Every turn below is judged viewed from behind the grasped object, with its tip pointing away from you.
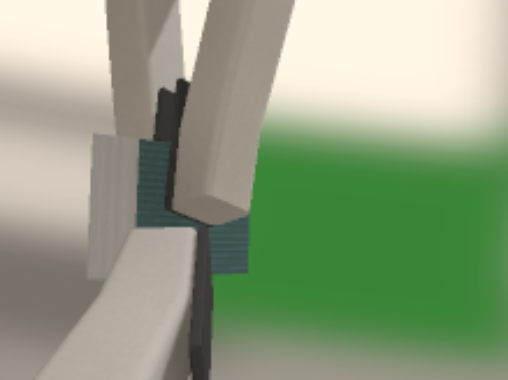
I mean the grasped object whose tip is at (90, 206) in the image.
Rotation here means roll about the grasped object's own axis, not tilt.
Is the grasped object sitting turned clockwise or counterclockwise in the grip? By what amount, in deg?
counterclockwise, 15°

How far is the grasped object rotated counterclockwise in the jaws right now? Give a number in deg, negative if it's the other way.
+15
